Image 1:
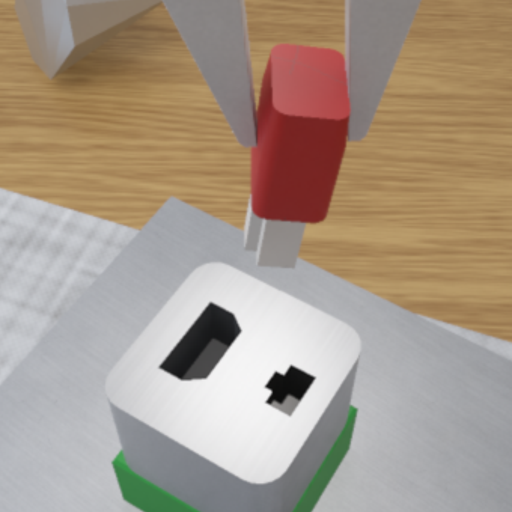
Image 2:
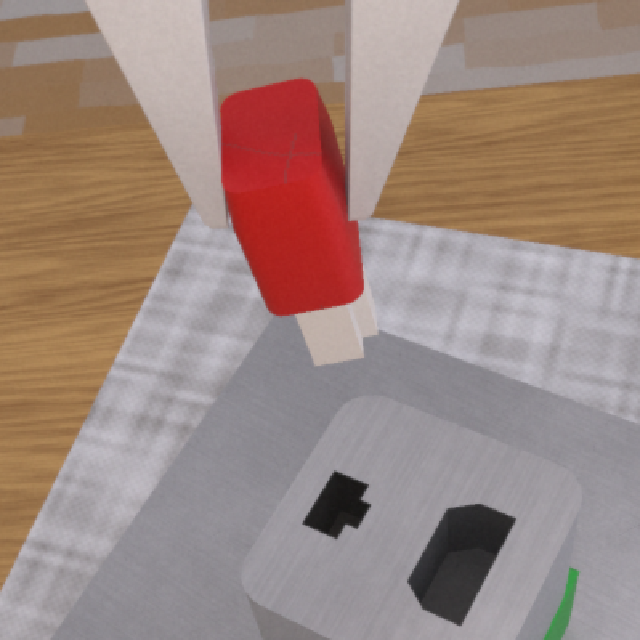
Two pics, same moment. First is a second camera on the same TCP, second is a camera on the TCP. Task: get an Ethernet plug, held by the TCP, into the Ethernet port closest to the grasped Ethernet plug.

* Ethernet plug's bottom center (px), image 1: (275, 242)
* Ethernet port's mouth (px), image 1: (290, 390)
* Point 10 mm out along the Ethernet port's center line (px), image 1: (292, 367)
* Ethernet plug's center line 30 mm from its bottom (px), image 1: (302, 115)
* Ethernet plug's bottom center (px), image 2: (337, 328)
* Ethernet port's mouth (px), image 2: (335, 504)
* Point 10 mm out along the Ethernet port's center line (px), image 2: (330, 475)
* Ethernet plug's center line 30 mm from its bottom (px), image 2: (284, 176)
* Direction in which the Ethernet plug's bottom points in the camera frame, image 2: [0.25, 0.50, 0.83]
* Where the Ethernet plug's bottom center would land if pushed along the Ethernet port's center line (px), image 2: (363, 509)
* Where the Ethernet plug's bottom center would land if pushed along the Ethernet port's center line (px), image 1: (269, 384)
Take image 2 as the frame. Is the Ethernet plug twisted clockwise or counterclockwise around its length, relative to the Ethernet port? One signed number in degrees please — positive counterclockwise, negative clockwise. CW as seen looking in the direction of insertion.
32
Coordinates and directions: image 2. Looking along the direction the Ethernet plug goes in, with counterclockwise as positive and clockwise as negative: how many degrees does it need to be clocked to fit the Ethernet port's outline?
-32°
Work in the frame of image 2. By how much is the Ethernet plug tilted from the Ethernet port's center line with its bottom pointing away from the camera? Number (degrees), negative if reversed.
1
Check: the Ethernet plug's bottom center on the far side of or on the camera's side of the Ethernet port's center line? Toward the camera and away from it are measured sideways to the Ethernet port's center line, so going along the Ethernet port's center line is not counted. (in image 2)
Camera's side
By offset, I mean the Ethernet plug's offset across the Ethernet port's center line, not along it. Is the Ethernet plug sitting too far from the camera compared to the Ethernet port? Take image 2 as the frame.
No
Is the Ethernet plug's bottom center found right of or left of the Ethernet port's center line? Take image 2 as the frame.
Right
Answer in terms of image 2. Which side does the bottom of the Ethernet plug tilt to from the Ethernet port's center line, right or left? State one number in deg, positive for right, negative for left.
7
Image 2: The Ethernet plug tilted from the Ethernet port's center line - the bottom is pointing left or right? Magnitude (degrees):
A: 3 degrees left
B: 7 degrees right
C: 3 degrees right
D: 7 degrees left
B
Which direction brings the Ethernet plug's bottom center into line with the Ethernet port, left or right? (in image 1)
Right
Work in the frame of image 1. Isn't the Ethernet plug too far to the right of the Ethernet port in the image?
No
